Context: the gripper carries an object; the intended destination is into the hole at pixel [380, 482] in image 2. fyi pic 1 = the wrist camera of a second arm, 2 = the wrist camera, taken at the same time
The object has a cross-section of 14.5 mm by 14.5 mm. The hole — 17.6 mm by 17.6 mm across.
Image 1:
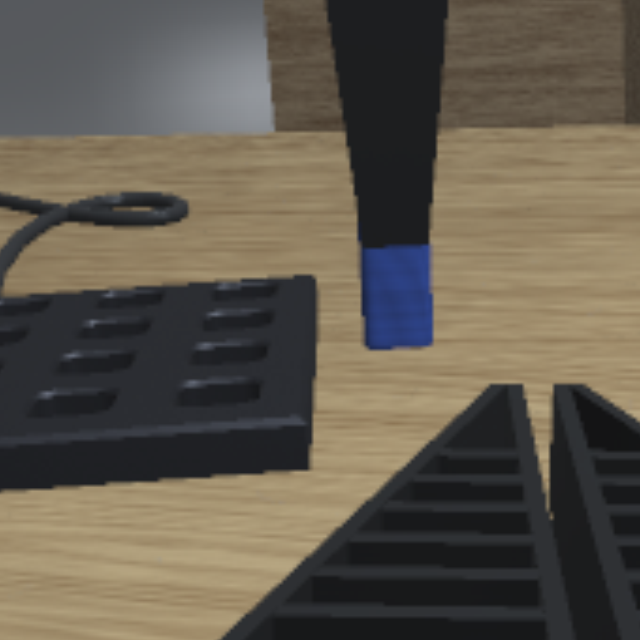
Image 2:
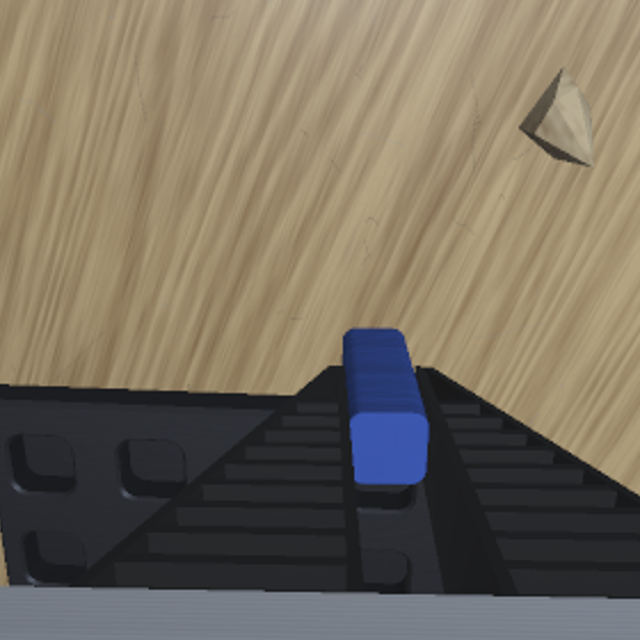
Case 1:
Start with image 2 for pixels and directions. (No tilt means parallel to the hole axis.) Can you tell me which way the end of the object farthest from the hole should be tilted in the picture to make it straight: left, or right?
Left

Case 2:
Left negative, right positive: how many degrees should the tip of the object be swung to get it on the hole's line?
4°

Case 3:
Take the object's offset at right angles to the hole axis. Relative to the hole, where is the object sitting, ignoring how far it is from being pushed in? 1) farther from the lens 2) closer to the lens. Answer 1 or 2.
2

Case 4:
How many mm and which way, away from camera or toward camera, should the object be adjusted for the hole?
38.6 mm away from the camera.

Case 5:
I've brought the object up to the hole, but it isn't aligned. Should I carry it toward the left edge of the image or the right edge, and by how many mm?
The right edge, 2.0 mm

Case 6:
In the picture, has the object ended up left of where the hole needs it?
Yes

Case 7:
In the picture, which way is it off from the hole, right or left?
left
